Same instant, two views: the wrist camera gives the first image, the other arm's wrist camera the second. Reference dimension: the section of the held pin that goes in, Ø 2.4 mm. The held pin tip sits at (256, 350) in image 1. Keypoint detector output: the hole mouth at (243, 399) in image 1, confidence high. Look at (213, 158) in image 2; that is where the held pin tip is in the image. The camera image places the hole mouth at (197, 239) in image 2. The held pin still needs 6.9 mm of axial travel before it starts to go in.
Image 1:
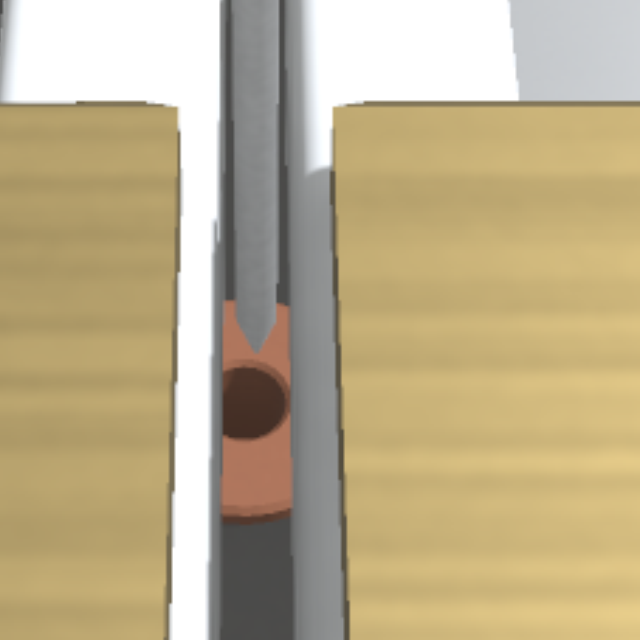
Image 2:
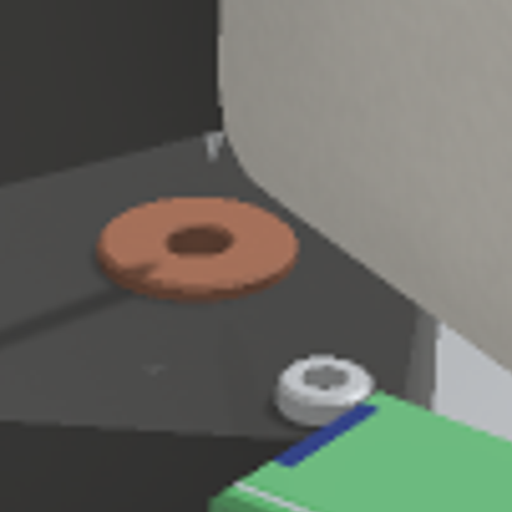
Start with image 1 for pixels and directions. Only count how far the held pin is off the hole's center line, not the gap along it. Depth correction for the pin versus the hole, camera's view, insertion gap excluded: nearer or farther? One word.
farther
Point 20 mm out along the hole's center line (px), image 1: (241, 200)
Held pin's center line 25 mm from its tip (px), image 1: (255, 76)
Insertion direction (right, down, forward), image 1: [0.01, 0.72, 0.69]
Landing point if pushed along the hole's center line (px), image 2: (213, 242)
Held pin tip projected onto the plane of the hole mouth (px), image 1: (256, 415)
